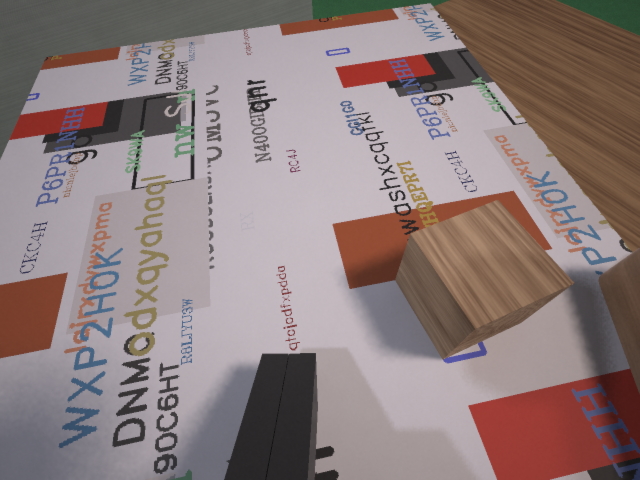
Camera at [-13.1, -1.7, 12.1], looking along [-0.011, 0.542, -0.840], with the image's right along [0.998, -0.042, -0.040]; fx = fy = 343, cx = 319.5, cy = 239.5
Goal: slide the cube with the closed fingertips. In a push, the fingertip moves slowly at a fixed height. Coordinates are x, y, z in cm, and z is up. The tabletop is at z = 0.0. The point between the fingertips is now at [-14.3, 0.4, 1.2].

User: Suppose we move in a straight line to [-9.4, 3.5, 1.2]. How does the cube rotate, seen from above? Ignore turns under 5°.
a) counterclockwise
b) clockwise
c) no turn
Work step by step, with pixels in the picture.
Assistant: The push goes from [290, 380] to [433, 277].
In the picture, it goes mostly right.
The center of mass is at [469, 281]. Projected to the push's height, it's at [465, 286].
The push's line passes above the center of mass.
Pushing right, above the center of mass, turns it clockwise.
Answer: b

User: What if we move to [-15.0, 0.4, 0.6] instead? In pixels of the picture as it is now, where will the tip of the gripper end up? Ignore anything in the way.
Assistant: [272, 385]

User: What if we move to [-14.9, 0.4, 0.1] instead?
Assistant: [276, 388]
